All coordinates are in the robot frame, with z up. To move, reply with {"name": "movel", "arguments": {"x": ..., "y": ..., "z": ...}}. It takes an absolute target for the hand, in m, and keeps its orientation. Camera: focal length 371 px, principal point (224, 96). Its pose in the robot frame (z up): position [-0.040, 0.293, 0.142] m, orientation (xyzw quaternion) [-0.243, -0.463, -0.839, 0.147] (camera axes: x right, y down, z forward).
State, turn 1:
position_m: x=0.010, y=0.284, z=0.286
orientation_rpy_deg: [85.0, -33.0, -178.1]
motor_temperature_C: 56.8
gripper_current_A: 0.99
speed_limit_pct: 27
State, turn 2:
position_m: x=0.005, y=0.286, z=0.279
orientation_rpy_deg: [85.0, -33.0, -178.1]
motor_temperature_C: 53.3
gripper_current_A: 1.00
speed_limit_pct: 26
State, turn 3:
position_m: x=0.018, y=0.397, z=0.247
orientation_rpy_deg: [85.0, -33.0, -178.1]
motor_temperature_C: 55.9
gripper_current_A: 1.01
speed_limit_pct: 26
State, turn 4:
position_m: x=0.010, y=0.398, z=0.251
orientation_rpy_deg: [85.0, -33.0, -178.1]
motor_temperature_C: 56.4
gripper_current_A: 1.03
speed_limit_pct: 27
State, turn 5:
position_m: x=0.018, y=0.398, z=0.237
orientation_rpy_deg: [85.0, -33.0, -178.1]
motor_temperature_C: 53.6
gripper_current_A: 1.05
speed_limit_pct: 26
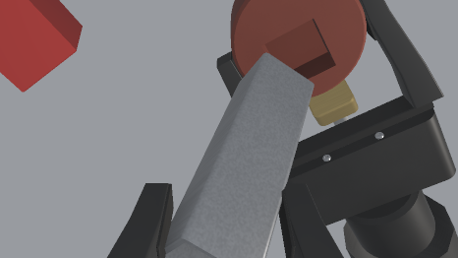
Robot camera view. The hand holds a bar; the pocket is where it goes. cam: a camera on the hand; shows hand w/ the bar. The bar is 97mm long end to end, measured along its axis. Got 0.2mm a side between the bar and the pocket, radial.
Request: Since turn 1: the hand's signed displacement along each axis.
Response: x=0.008, y=0.114, z=-0.049
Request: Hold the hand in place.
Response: {"name": "movel", "arguments": {"x": 0.018, "y": 0.398, "z": 0.237}}
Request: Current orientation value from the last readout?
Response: [85.0, -33.0, -178.1]
